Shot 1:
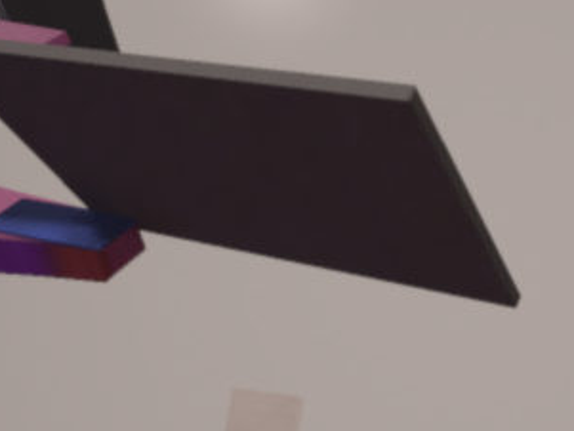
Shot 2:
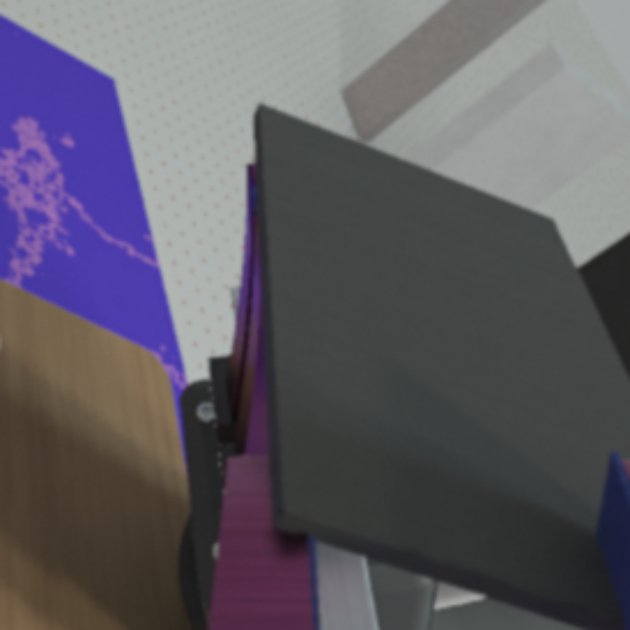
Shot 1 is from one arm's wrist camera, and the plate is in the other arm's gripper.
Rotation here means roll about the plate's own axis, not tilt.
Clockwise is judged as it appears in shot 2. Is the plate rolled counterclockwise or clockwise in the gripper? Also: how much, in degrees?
23° clockwise
